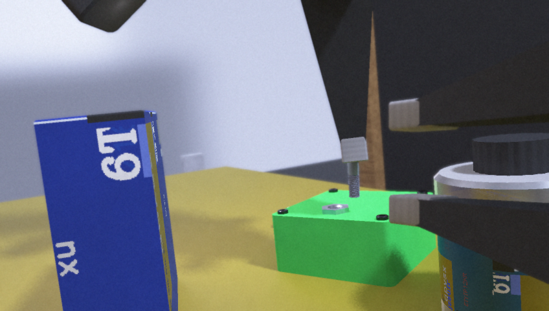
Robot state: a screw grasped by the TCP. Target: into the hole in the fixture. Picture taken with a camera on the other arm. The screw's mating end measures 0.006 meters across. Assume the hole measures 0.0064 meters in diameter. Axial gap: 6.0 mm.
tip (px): (354, 196)
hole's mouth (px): (335, 206)
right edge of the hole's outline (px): (341, 206)
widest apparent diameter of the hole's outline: 12 px
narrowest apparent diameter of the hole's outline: 3 px
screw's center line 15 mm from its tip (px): (353, 168)
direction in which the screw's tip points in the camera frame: [0.07, 0.98, 0.18]
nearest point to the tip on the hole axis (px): (334, 195)

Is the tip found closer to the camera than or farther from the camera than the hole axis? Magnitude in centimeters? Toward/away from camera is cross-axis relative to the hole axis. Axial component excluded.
Unclear from this view: somewhere between 1.4 cm closer and 0.3 cm closer. I'd look again from closer, or from another side.

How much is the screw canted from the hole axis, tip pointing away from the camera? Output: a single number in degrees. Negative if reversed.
3
